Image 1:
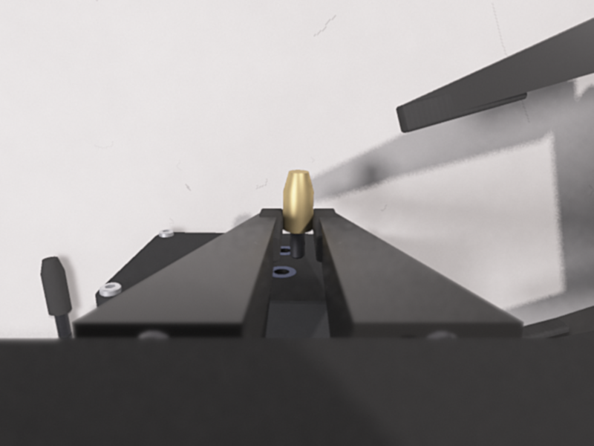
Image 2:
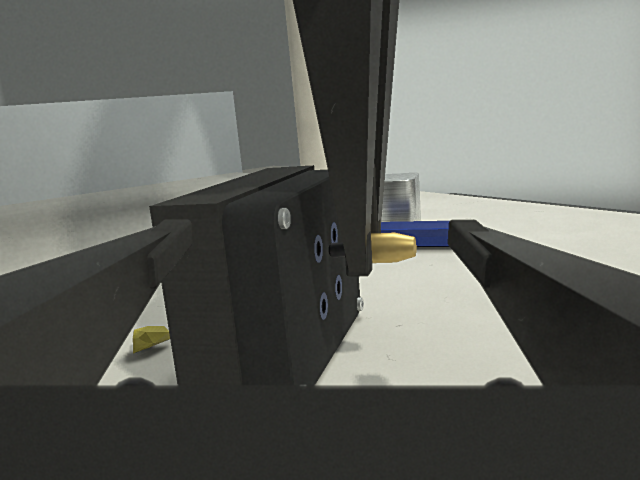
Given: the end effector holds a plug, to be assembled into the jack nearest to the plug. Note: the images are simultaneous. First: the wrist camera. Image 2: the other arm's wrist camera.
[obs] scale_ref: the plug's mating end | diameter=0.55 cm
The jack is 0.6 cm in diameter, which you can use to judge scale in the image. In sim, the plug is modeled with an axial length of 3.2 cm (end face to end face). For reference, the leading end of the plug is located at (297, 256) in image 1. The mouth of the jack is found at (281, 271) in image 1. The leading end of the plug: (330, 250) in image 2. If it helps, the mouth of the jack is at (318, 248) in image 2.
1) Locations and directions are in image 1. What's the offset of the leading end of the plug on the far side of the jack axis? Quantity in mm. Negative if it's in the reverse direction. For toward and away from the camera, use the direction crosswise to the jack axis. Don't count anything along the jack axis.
-1

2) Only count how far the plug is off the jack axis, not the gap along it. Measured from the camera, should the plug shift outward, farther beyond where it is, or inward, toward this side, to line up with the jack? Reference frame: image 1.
Outward

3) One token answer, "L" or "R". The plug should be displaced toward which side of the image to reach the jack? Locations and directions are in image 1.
L

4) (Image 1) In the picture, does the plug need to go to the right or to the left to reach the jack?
It needs to go to the left.
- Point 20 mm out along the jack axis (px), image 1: (281, 220)
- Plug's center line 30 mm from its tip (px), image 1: (298, 176)
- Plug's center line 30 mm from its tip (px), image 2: (409, 247)
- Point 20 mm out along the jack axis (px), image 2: (369, 248)
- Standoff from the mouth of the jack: 6 mm
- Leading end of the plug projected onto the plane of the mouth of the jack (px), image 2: (313, 250)
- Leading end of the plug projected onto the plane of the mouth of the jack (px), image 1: (297, 272)
